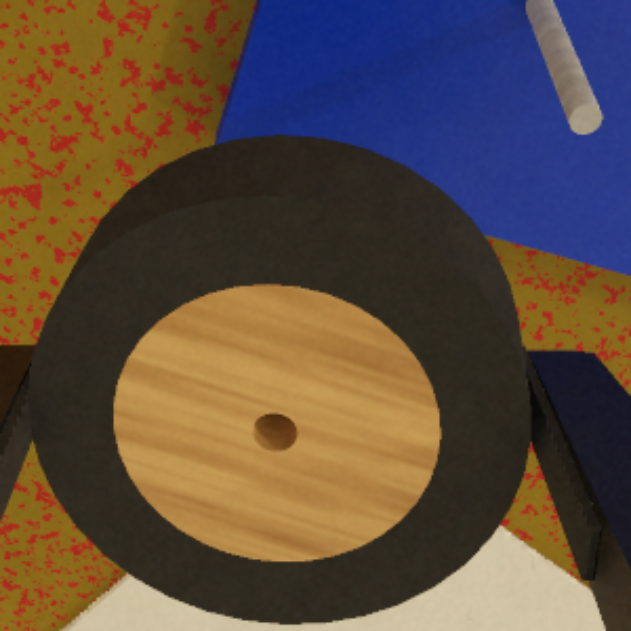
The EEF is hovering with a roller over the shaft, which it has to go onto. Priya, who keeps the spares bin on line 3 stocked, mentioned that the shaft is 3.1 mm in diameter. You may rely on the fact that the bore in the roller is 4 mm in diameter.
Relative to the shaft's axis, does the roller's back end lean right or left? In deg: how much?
3.2° left
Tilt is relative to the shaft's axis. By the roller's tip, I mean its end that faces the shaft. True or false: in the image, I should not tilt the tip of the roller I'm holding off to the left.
False
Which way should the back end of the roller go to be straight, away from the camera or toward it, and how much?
Away from the camera, 7.7 degrees.
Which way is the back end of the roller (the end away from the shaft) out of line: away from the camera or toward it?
Toward it
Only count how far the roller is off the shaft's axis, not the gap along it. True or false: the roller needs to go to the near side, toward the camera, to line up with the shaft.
True
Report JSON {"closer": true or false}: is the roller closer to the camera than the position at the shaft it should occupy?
{"closer": false}
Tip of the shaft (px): (585, 119)
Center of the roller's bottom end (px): (289, 350)
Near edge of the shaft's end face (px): (584, 104)
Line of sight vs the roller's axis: 29.5°
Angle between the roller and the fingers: 7.3°
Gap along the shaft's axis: 0.0120 m
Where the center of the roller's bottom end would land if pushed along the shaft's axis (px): (289, 283)
